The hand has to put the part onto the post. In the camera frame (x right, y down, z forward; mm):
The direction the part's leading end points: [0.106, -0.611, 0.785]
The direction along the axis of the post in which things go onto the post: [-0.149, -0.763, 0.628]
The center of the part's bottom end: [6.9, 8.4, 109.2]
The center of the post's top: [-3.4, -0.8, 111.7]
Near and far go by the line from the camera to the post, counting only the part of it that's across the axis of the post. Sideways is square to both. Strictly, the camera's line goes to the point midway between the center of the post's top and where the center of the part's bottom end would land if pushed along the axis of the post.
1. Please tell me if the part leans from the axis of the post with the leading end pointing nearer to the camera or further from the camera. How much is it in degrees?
Further, 15°
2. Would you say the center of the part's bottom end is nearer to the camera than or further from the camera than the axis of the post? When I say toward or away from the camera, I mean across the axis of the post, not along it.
Further
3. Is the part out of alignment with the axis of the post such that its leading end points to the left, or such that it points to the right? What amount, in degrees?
Right, 13°
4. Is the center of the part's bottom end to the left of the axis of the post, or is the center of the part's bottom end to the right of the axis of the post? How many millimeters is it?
Right, 8.3 mm
